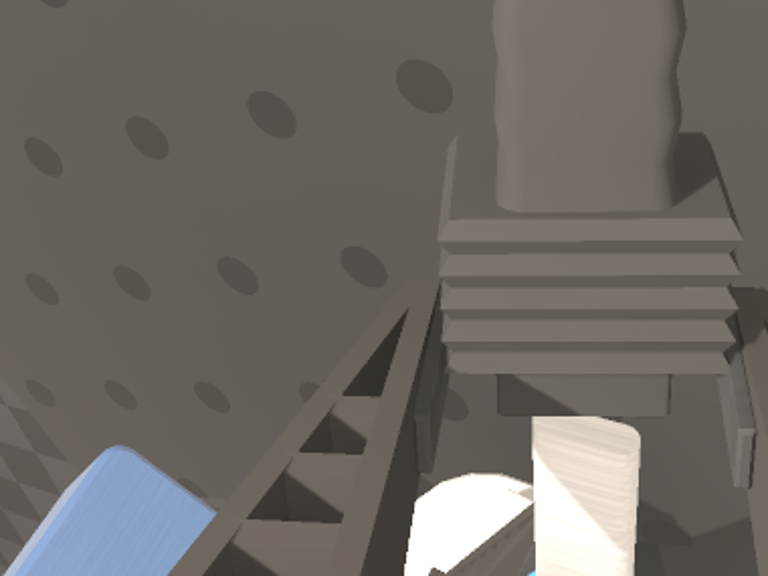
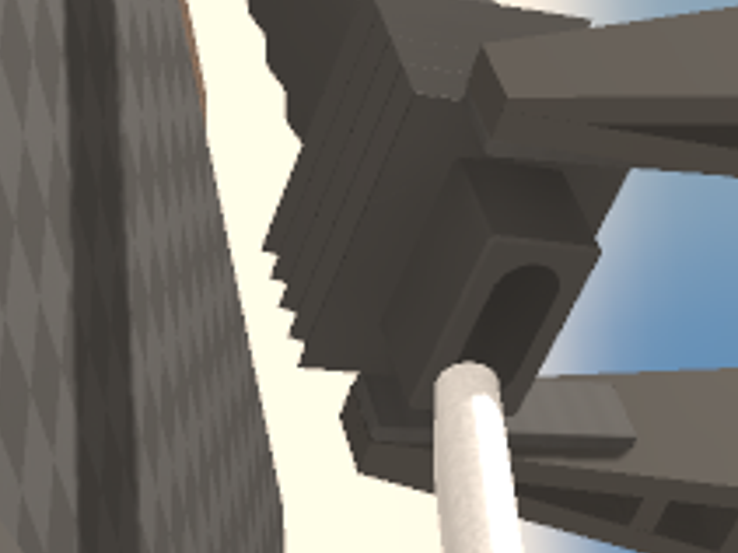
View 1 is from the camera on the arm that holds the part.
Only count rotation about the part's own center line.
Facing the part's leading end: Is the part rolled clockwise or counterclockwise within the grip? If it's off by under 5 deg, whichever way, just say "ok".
ok

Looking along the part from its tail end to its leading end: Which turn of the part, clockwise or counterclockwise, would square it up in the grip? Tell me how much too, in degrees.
clockwise, 3 deg

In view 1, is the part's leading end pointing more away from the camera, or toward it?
away

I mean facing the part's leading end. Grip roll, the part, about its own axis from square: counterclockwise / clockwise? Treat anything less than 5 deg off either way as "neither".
neither
